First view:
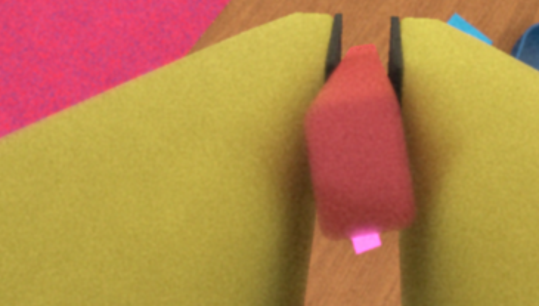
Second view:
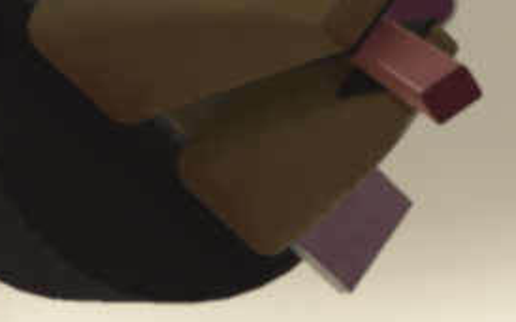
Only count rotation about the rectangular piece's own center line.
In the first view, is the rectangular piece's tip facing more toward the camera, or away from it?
Away
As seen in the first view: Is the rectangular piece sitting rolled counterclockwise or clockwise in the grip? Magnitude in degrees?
12 degrees counterclockwise
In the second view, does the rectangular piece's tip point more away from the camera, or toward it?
Toward
